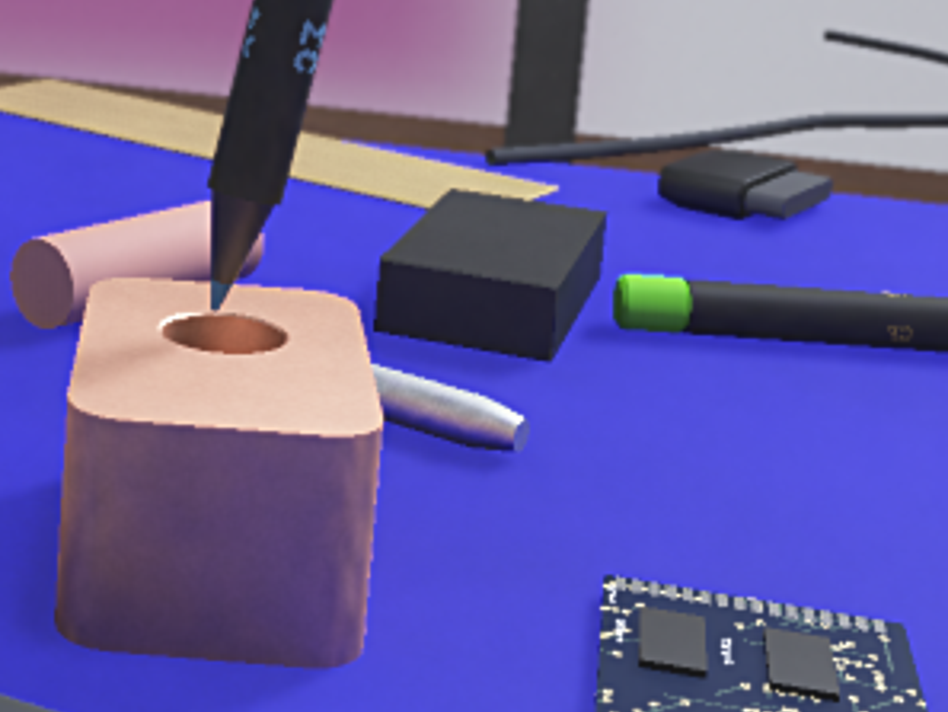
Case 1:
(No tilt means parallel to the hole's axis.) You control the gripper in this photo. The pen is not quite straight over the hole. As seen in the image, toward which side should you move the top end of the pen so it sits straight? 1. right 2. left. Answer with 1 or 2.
2
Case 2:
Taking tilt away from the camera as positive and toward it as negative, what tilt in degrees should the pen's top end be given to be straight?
-8°
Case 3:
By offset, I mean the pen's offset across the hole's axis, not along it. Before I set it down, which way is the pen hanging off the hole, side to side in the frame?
Left
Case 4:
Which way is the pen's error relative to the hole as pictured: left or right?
Left
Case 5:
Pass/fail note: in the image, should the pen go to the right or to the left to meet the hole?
To the right
